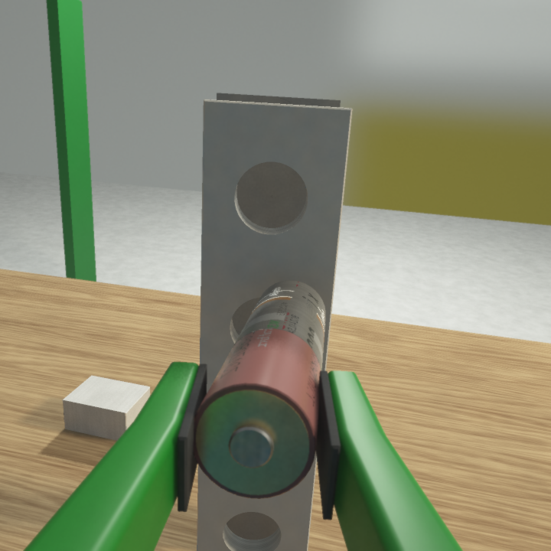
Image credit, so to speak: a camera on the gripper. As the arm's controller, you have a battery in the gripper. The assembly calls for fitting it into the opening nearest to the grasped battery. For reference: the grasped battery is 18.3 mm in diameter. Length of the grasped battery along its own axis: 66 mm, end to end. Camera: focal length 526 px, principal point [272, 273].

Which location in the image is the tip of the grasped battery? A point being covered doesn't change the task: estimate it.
[290, 313]

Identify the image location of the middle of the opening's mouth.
[263, 328]

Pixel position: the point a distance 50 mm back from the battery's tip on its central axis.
[265, 397]

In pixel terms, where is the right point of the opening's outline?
[297, 329]

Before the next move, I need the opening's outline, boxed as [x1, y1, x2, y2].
[230, 297, 297, 359]

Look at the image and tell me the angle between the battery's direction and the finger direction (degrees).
8.7°

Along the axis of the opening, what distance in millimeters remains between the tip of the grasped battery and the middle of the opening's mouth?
7.5 mm

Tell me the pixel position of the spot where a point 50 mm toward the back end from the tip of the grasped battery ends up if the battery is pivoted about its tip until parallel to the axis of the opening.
[297, 426]

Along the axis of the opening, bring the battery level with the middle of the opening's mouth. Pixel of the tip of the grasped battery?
[290, 303]

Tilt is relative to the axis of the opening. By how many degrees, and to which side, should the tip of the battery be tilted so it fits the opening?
6.2° to the left

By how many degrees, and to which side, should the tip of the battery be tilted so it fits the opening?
6.2° to the left

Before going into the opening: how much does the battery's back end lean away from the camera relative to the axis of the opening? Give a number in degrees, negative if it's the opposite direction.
-6.1

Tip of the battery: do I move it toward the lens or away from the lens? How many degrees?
Toward the lens, 6.1°

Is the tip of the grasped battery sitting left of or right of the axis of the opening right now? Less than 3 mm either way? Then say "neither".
Right

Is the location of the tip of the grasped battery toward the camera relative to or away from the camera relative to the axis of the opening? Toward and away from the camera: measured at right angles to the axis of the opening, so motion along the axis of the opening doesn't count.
Toward

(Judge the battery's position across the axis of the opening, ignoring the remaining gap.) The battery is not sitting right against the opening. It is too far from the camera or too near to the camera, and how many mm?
Too near to the camera, by 7.9 mm.

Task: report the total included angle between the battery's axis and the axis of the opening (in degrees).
8.7°
